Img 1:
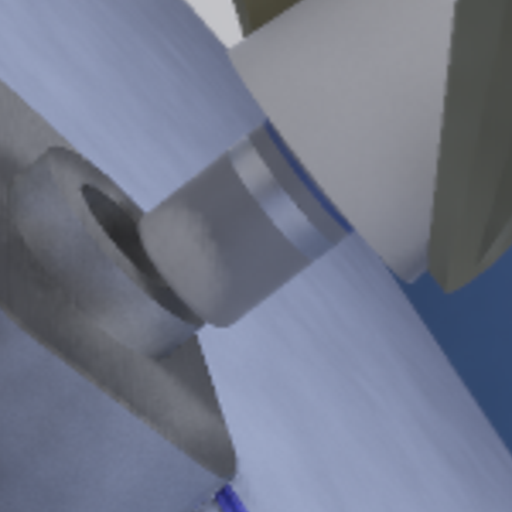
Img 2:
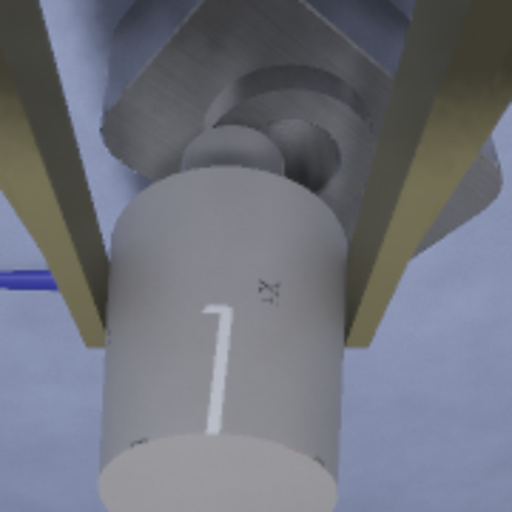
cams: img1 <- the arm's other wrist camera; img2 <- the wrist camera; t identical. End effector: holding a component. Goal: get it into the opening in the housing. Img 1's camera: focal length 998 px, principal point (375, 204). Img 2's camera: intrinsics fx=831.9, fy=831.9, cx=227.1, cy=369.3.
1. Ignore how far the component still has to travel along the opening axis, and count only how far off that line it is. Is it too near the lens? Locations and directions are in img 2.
Yes
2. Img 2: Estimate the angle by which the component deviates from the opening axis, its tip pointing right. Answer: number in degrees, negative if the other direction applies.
+2
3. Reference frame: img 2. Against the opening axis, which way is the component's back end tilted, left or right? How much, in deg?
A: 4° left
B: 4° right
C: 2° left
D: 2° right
C
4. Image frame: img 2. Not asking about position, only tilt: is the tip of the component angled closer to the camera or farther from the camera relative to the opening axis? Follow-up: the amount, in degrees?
1° farther
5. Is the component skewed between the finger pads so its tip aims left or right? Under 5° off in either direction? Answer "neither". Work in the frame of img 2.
neither
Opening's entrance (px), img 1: (131, 235)
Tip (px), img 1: (183, 274)
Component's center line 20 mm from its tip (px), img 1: (302, 181)
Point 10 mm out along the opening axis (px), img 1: (188, 188)
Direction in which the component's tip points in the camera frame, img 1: [-0.79, 0.61, 0.05]
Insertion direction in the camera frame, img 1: [-0.77, 0.64, 0.04]
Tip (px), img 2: (232, 165)
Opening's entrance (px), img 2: (287, 163)
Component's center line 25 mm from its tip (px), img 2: (228, 268)
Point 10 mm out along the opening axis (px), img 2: (289, 201)
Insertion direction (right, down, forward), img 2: [0.00, -0.81, 0.59]
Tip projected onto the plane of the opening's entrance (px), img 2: (232, 154)
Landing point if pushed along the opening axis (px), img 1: (165, 289)
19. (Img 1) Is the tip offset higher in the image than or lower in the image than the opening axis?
Lower
